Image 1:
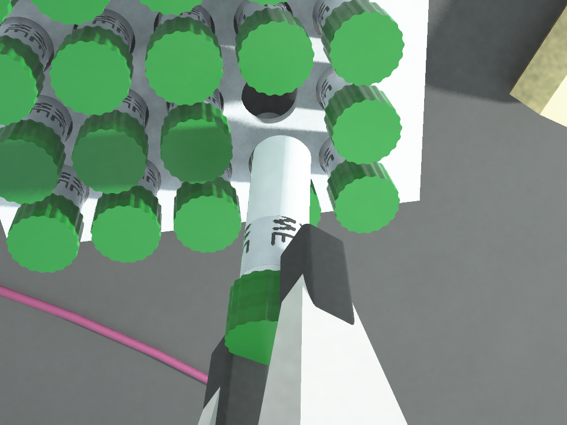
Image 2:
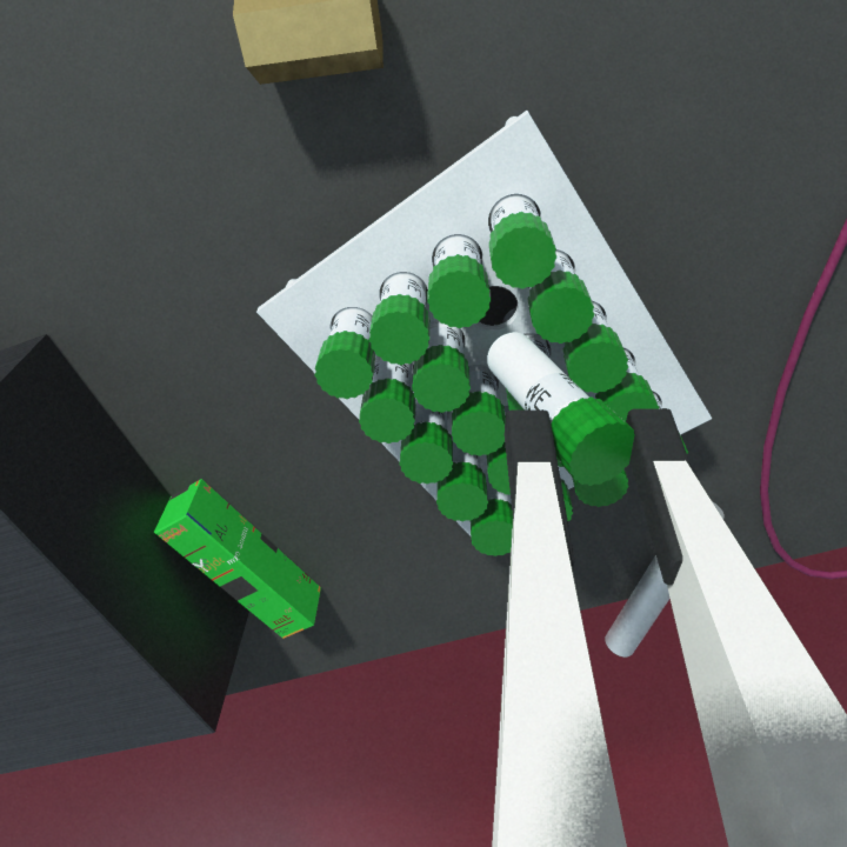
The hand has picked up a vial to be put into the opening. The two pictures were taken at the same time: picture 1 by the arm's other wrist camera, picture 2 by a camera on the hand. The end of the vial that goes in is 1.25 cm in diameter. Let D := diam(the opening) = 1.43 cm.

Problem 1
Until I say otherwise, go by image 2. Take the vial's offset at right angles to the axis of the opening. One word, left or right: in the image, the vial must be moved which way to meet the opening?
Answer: left
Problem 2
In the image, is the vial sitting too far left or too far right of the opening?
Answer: Right
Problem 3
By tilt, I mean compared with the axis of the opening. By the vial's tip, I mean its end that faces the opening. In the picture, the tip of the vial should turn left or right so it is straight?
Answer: right
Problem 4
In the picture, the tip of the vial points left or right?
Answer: left
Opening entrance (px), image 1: [270, 97]
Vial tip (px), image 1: [282, 154]
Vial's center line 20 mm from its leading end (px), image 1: [277, 225]
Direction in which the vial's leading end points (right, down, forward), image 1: [0.05, -0.76, 0.65]
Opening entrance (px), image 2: [493, 308]
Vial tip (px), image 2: [508, 353]
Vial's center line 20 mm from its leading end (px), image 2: [543, 391]
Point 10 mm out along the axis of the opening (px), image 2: [496, 324]
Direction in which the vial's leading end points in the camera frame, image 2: [-0.32, -0.53, 0.78]
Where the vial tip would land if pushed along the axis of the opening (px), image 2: [501, 305]
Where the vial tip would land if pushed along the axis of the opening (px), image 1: [269, 105]
